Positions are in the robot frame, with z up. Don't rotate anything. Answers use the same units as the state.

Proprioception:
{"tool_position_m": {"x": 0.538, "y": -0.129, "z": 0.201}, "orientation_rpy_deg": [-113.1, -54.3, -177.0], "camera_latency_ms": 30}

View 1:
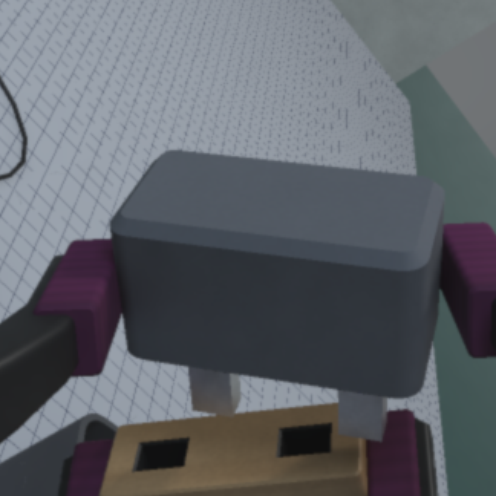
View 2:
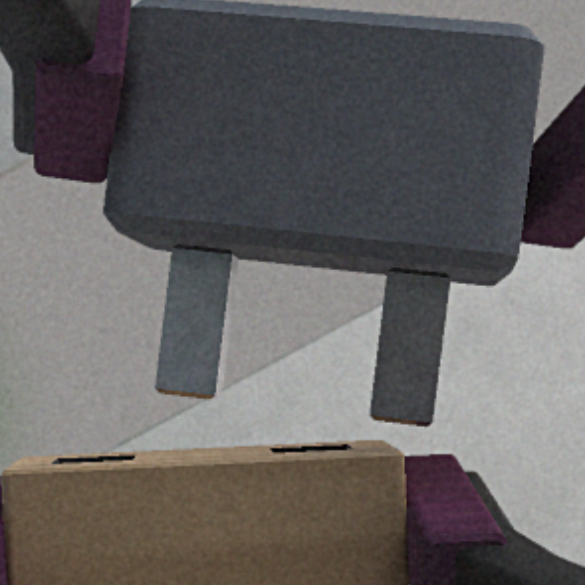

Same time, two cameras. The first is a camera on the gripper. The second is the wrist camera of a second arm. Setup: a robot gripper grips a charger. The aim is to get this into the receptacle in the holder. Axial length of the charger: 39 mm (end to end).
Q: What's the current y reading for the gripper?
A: -0.129
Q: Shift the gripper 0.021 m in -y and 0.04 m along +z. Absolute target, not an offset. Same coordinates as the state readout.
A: {"x": 0.538, "y": -0.150, "z": 0.241}
